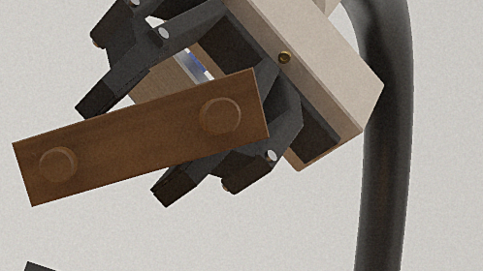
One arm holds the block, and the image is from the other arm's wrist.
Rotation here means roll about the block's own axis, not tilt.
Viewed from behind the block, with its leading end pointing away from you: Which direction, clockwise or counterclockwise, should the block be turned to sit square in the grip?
Clockwise
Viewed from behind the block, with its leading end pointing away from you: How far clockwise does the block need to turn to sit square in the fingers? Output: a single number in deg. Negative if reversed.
26
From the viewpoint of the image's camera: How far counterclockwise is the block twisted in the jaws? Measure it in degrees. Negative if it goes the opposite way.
-26
